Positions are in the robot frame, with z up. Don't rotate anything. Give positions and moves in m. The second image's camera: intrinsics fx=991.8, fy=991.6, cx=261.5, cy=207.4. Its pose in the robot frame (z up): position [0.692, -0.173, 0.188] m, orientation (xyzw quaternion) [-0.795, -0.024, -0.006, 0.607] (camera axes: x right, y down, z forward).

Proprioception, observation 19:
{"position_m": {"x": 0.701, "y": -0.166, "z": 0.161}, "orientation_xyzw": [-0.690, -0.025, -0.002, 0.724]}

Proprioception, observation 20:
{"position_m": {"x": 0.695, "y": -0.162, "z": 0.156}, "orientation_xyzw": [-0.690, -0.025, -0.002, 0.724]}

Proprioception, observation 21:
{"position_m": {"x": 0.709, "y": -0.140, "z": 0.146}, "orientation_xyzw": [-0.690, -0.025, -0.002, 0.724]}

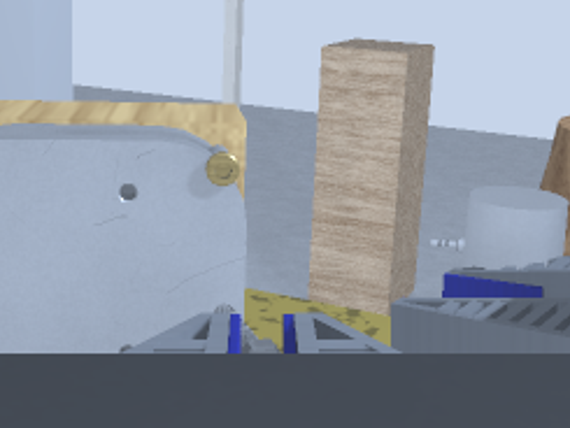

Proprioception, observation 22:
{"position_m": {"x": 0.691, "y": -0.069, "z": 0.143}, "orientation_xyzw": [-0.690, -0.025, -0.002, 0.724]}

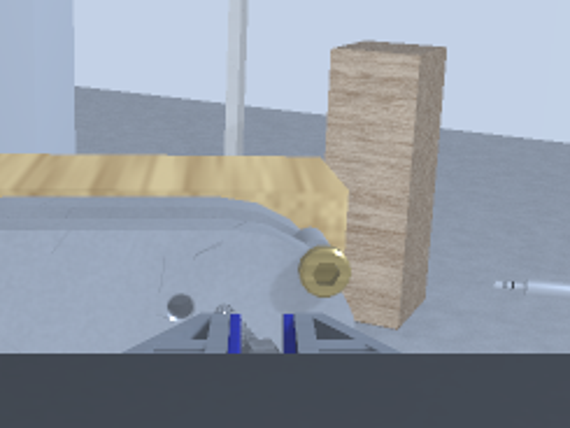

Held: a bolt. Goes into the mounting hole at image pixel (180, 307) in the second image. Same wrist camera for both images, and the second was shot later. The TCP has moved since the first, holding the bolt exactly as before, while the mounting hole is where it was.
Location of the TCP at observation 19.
{"x": 0.701, "y": -0.166, "z": 0.161}
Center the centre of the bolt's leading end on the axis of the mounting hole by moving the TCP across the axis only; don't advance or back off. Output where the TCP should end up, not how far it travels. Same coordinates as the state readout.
{"x": 0.686, "y": -0.070, "z": 0.141}
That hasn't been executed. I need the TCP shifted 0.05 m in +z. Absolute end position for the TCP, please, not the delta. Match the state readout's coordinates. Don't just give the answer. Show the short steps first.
Now at {"x": 0.691, "y": -0.069, "z": 0.143}
Move by {"x": 0.000, "y": 0.000, "z": 0.050}
x: 0.691 + 0.000 = 0.691
y: -0.069 + 0.000 = -0.069
z: 0.143 + 0.050 = 0.193
=> {"x": 0.691, "y": -0.069, "z": 0.193}
